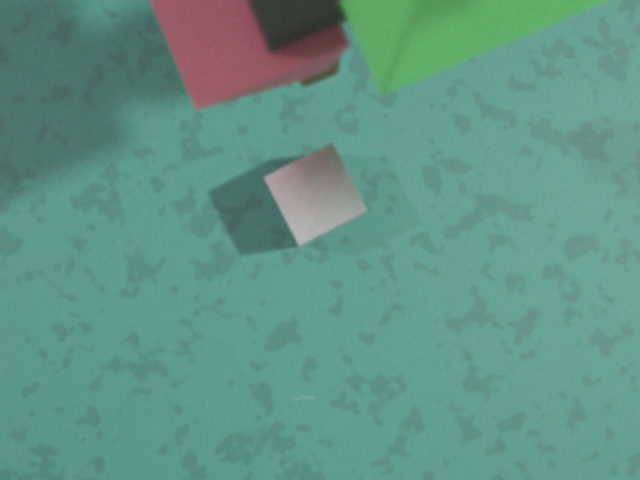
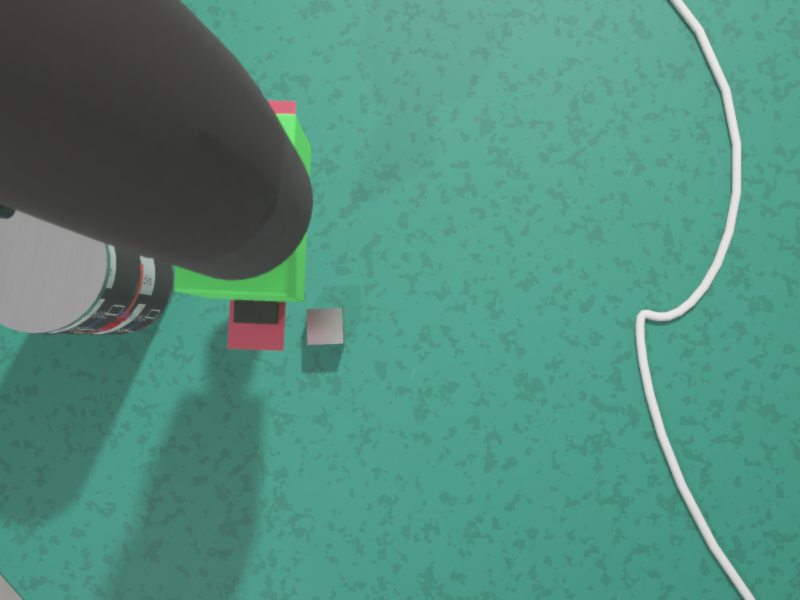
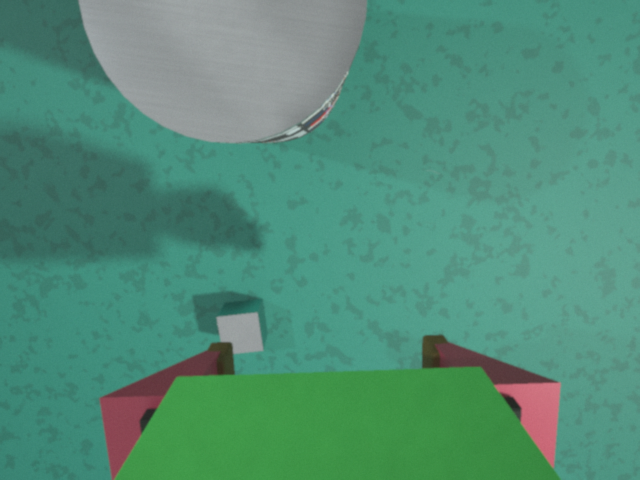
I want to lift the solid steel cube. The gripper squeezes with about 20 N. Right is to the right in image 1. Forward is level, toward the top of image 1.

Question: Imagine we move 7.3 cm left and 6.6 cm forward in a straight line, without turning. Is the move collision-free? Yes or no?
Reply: No
